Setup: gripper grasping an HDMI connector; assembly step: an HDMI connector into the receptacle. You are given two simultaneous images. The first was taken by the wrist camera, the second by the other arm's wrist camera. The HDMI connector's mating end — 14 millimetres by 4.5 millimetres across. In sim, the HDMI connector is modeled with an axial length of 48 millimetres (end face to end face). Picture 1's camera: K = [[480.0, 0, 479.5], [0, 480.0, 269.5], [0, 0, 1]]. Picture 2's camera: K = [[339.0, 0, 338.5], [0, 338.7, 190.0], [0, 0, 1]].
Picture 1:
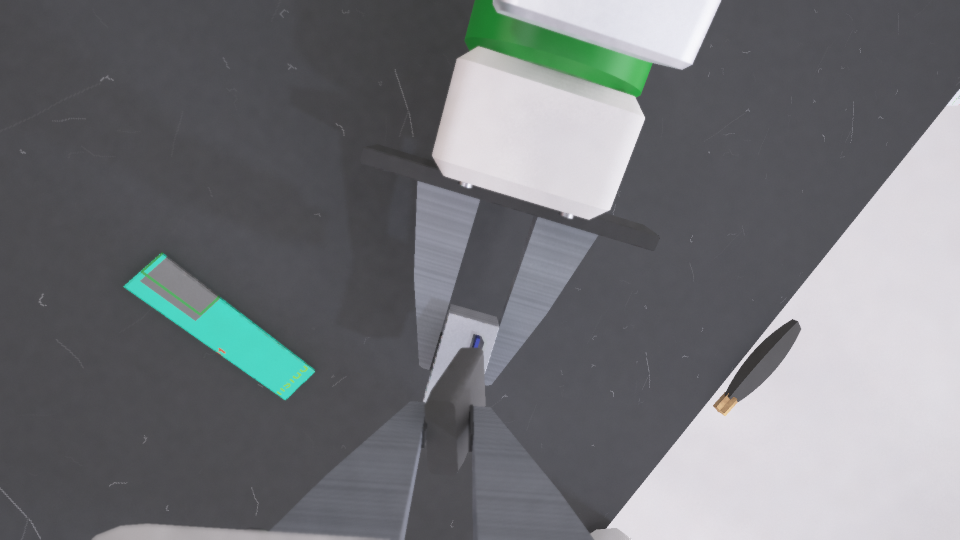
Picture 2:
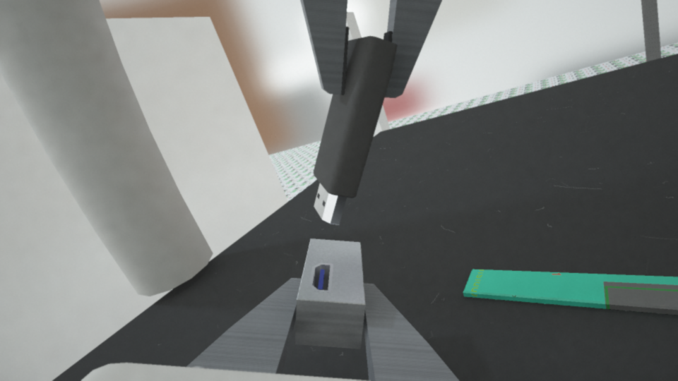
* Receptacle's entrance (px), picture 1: [474, 353]
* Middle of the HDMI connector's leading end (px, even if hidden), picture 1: [477, 367]
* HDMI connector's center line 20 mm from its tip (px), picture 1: [465, 391]
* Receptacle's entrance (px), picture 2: [321, 276]
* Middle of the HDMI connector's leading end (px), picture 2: [324, 214]
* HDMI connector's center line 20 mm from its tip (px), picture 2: [342, 148]
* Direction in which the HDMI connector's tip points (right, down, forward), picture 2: [-0.26, 0.93, 0.26]
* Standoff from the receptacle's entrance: 22.5 mm
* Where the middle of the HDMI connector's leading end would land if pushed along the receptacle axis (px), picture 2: [320, 280]
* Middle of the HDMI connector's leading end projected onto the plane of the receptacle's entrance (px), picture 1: [476, 347]
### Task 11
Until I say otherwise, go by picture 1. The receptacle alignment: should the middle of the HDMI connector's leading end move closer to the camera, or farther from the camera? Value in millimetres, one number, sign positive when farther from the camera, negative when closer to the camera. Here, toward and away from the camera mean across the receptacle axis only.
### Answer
2.2
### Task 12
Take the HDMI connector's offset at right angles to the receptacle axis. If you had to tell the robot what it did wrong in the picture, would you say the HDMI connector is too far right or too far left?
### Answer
I'd say it's too far right.
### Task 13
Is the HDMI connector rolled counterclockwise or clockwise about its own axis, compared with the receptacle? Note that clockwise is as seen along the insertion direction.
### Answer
Counterclockwise
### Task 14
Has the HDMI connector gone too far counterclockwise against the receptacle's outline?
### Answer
Yes
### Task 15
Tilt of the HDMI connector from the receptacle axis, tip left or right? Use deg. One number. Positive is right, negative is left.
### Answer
11
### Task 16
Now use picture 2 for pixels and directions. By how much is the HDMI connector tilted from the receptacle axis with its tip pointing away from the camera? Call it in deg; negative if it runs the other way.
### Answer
-3
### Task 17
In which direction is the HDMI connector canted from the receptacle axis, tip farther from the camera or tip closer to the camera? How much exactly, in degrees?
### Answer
3° closer
